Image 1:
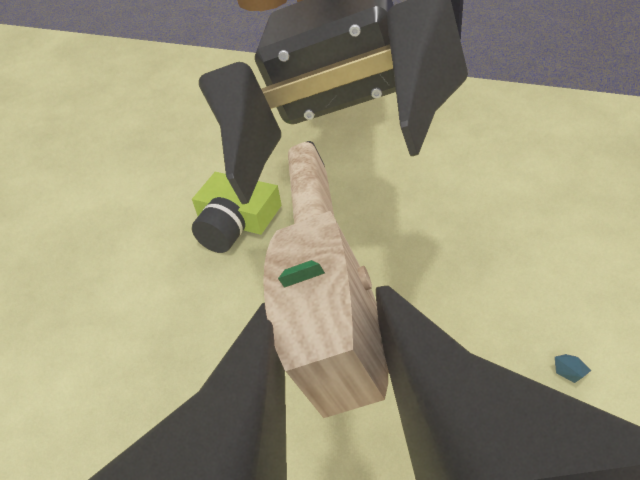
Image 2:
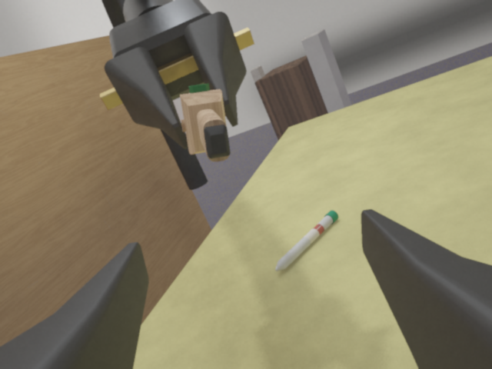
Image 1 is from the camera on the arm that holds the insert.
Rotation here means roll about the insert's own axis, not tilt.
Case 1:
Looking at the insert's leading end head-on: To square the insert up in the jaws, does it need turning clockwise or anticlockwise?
anticlockwise

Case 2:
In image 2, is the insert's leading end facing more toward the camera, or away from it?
toward

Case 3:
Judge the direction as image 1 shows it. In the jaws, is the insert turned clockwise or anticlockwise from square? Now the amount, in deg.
16.1° anticlockwise

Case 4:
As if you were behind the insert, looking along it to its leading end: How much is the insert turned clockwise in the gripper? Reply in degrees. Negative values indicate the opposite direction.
-16.1

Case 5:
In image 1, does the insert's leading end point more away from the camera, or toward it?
away
